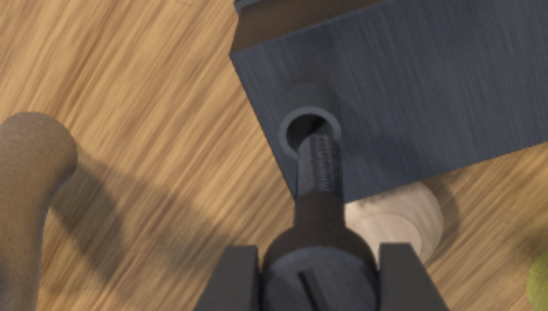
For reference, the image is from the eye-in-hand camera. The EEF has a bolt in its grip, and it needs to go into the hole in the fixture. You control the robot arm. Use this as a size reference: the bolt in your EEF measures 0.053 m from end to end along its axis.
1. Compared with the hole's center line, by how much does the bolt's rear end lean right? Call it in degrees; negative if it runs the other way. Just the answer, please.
-0.7

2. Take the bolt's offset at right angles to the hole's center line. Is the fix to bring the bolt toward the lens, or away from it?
Away from the lens, 2.4 mm.

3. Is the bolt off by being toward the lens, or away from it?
Toward the lens, 2.4 mm.

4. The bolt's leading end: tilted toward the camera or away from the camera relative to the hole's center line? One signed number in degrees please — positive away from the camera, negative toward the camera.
7.3

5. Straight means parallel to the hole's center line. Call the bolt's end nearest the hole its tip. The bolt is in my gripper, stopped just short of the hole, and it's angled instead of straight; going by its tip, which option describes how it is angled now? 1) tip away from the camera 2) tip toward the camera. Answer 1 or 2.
1

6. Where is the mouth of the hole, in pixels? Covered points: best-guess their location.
[309, 135]

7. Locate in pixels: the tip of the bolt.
[319, 152]

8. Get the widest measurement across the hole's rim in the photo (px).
48 px

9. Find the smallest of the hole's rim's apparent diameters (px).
43 px

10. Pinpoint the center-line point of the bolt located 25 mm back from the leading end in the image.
[319, 208]

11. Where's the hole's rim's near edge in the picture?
[309, 113]

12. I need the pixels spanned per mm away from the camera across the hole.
4.5

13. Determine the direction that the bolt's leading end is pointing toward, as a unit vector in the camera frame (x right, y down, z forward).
[0.00, -0.47, 0.88]

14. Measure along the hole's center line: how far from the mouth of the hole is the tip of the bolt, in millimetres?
12.1 mm

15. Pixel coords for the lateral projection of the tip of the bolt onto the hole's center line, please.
[309, 164]

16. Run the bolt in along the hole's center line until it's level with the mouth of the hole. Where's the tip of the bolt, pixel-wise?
[318, 124]

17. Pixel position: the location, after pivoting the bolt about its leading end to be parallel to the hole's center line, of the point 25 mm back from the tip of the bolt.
[321, 226]
